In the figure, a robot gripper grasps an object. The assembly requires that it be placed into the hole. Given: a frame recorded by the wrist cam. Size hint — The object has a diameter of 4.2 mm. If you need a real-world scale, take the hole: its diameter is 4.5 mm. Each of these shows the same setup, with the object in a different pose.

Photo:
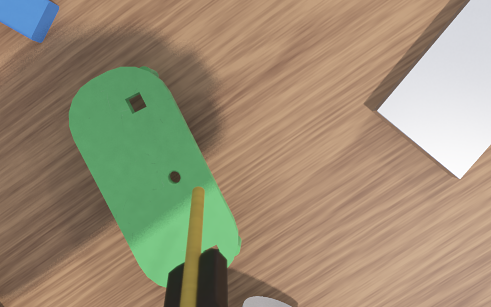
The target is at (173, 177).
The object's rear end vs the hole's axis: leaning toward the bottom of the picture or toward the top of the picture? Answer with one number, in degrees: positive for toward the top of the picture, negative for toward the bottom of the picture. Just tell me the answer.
-25.6
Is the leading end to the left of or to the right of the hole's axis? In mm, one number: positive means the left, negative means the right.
-10.0
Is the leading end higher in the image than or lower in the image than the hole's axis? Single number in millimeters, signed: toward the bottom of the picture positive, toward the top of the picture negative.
3.3

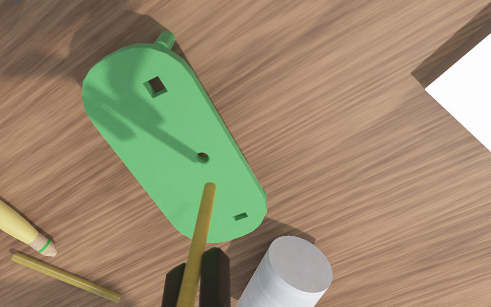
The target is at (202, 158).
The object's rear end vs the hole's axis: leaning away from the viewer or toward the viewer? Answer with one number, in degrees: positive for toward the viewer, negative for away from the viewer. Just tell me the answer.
0.9
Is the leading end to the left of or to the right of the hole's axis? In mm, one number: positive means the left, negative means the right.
-4.6
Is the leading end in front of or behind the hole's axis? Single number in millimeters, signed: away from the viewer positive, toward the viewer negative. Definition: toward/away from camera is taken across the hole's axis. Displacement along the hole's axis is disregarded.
3.4
